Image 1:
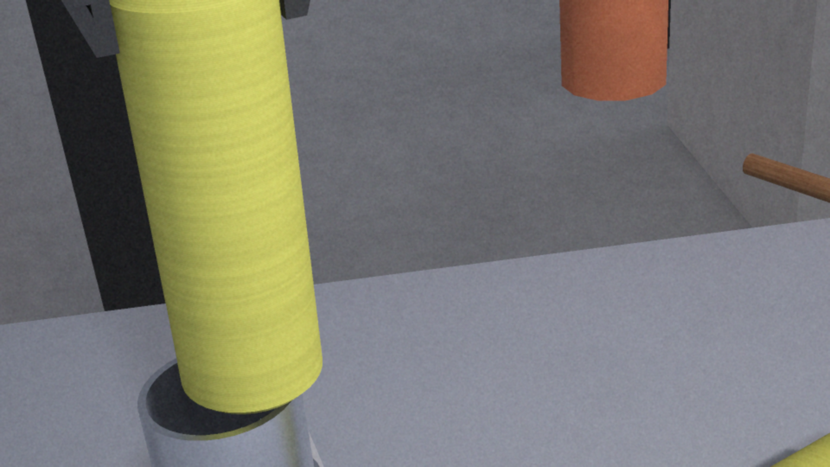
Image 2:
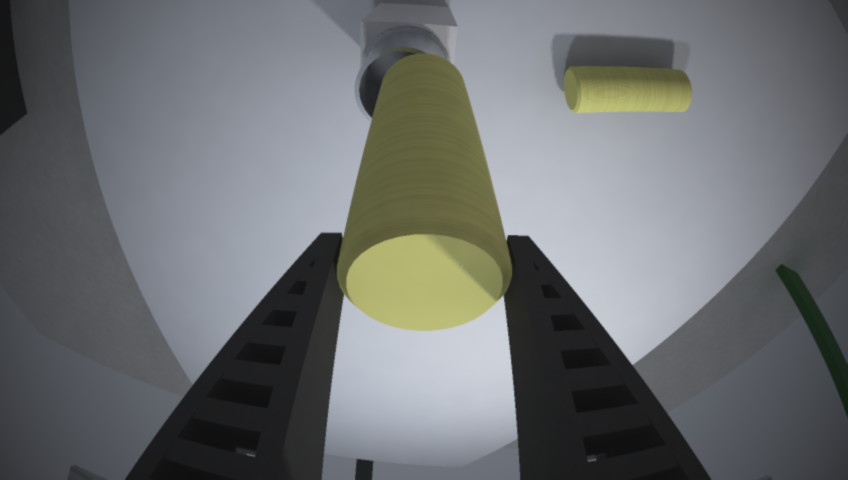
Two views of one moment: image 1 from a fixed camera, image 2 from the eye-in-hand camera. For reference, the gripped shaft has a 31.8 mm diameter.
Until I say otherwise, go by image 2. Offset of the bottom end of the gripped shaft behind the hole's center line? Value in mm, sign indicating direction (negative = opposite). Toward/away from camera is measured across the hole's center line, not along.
-1.3

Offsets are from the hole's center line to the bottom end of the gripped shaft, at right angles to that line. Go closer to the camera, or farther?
Farther.

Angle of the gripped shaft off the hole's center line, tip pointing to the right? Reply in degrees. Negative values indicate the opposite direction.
-1

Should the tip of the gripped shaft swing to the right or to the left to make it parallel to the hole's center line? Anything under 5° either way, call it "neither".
neither

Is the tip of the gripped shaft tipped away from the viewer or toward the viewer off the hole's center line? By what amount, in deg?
1° toward

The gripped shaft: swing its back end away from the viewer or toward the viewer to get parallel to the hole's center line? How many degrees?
1° toward

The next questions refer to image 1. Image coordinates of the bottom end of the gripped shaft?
(253, 375)

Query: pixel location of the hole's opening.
(219, 388)

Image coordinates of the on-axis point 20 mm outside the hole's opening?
(203, 313)

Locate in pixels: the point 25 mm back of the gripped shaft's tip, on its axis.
(238, 281)

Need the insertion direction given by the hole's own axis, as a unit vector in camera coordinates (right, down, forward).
[0.08, 0.88, 0.48]

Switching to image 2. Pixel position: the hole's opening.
(401, 92)

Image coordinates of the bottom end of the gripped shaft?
(423, 91)

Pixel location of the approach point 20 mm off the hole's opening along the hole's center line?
(397, 112)

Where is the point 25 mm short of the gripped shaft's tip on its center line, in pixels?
(423, 119)

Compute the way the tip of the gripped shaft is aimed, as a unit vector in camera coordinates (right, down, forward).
[0.00, -0.71, 0.71]

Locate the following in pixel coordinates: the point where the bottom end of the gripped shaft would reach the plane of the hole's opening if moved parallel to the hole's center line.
(423, 91)

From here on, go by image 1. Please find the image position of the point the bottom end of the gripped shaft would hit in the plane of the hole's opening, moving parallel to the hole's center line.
(253, 377)

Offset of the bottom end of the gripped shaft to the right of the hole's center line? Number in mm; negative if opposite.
+8.0

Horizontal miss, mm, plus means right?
8.0 mm

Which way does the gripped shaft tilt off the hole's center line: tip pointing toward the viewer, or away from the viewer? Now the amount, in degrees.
1° away

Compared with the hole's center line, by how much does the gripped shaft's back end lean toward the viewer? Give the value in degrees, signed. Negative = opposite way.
+1

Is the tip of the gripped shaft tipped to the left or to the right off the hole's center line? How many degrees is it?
1° left

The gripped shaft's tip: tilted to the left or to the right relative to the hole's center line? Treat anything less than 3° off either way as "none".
none
